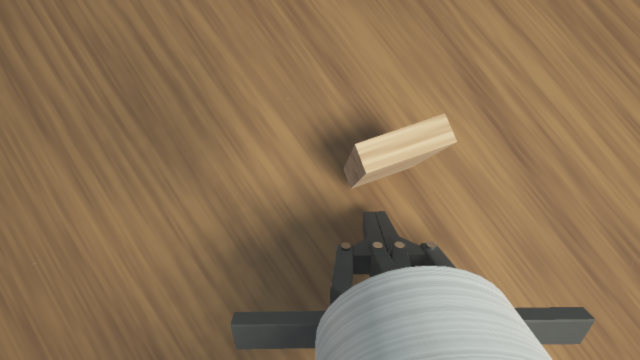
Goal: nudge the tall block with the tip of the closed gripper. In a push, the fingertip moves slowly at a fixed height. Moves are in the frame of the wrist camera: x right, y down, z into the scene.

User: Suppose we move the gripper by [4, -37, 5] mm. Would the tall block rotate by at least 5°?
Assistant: Yes.

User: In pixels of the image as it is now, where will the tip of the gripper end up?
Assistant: [378, 158]
